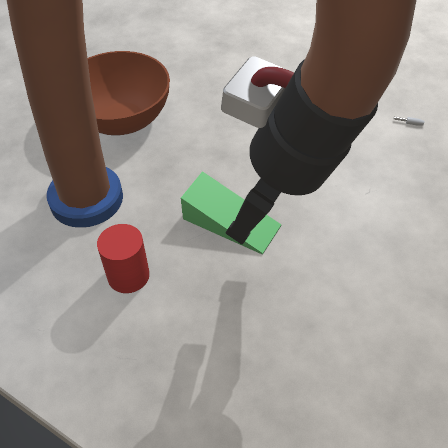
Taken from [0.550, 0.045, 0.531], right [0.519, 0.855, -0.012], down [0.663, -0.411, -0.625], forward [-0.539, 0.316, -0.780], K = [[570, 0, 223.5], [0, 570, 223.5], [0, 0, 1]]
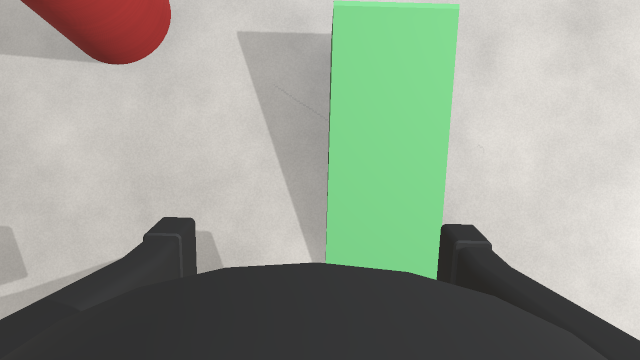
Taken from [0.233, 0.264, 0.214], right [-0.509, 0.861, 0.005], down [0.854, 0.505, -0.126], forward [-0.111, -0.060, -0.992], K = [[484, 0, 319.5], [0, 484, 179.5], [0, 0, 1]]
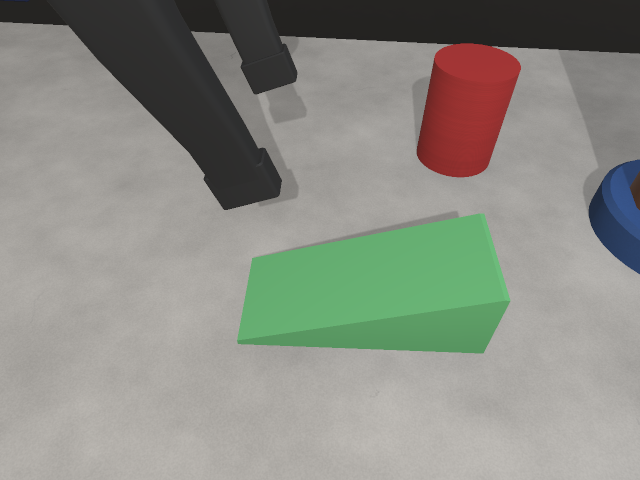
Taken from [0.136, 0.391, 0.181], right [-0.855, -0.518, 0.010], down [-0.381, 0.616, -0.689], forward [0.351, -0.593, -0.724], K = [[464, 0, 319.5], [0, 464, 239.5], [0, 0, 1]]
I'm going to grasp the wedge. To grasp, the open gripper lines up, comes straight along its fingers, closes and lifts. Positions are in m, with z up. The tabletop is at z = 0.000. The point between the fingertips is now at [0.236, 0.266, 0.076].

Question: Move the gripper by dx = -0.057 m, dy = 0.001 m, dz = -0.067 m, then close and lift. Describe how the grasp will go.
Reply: It's held firmly, and lifts cleanly.

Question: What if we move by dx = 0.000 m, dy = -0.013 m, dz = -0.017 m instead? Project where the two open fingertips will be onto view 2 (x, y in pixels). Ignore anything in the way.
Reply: [175, 231] and [389, 236]

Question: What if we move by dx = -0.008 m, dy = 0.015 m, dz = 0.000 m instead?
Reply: [255, 255] and [496, 261]

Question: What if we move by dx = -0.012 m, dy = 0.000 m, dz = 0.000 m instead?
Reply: [218, 217] and [457, 223]
